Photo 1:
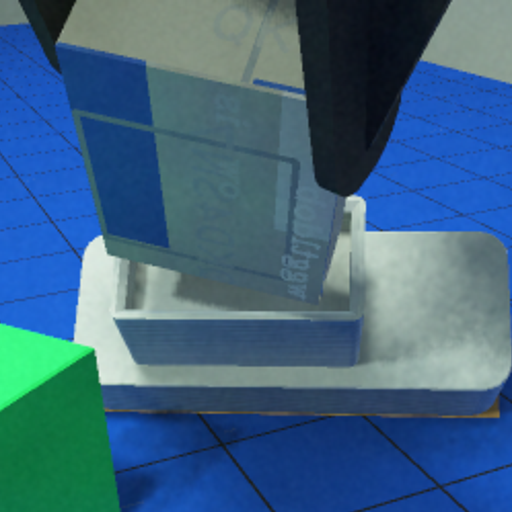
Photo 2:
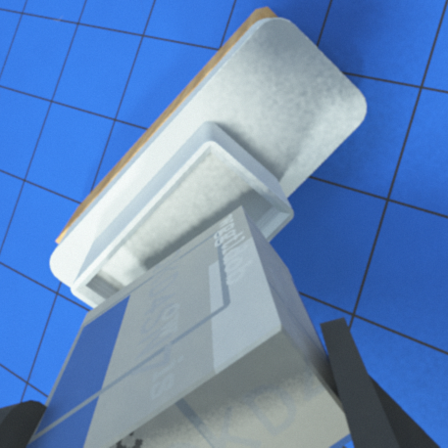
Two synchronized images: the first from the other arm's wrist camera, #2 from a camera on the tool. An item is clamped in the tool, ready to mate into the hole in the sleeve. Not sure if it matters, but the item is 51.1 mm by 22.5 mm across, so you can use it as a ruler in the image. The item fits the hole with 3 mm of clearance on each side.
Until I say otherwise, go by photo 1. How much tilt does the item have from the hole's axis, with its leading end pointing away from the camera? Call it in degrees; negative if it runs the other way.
-3
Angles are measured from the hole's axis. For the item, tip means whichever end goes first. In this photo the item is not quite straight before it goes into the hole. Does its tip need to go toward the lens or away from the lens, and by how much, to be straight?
Away from the lens, 3°
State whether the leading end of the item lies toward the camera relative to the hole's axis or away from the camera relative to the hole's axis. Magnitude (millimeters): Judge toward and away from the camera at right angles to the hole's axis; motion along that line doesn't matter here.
Toward, 4.0 mm
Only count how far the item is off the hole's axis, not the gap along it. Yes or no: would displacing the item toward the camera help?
No
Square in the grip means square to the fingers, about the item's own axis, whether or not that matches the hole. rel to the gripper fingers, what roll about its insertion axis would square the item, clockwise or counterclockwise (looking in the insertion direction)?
clockwise
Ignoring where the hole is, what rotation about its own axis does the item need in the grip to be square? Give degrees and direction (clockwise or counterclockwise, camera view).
18° clockwise
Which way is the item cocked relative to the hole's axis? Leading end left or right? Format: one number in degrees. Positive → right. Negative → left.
-5
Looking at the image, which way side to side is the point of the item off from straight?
Left
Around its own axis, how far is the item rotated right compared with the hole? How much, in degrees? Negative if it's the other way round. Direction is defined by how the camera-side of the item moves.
-13
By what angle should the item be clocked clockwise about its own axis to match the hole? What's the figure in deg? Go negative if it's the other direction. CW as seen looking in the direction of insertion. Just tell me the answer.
-13
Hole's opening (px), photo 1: [238, 256]
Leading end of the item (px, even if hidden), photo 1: [225, 242]
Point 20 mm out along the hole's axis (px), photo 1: [230, 209]
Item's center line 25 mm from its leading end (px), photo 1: [223, 168]
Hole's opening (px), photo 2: [182, 252]
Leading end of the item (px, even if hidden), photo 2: [188, 289]
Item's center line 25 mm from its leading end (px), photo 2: [186, 342]
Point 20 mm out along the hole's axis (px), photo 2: [179, 289]
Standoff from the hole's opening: 13.6 mm
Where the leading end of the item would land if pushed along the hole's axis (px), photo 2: [189, 264]
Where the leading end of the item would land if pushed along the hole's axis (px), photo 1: [230, 272]
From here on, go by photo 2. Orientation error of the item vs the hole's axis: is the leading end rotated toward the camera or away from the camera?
Away
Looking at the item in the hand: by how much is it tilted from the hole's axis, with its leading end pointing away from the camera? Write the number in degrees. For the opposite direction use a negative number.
6
